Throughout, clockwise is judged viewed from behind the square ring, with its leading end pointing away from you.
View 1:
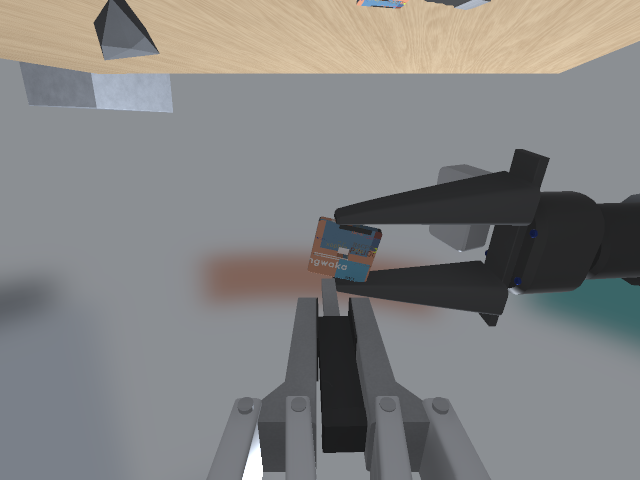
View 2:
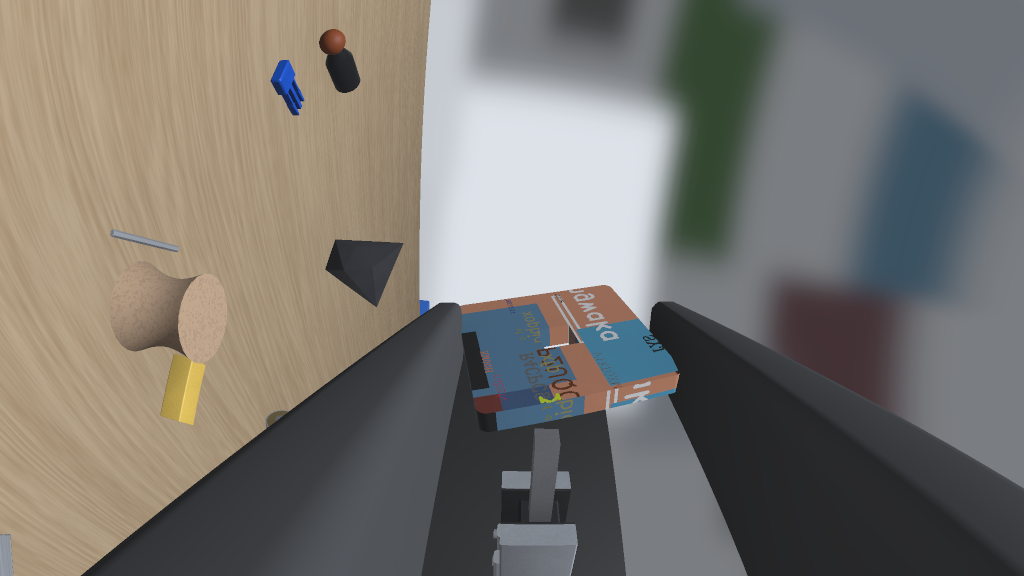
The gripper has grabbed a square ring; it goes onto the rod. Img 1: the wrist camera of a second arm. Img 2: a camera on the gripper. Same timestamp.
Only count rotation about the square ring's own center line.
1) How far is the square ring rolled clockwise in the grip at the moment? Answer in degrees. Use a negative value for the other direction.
-12
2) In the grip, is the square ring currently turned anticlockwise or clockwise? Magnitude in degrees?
anticlockwise, 12 degrees
